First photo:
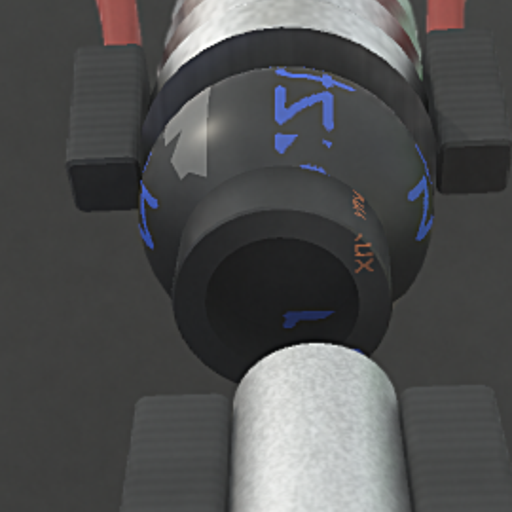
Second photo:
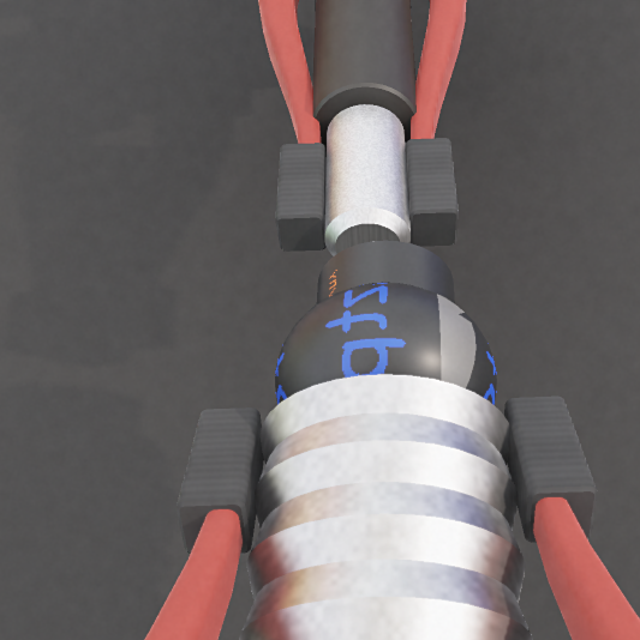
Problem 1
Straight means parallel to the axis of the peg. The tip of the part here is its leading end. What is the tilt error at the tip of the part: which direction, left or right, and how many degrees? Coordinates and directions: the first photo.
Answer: Left, 1.6°
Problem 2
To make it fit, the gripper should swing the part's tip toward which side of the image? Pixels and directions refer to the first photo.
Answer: Right
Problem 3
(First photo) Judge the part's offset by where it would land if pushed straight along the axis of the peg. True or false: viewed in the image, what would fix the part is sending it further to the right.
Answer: True
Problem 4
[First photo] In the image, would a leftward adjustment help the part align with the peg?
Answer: No
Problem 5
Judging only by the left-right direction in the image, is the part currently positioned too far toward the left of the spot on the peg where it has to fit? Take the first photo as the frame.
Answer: Yes
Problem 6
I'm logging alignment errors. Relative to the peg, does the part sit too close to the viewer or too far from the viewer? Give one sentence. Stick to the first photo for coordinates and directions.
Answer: It sits too close to the viewer.
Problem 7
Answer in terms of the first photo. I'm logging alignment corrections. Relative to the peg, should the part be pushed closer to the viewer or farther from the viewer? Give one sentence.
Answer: It should be pushed farther from the viewer.
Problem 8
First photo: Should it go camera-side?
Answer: No.
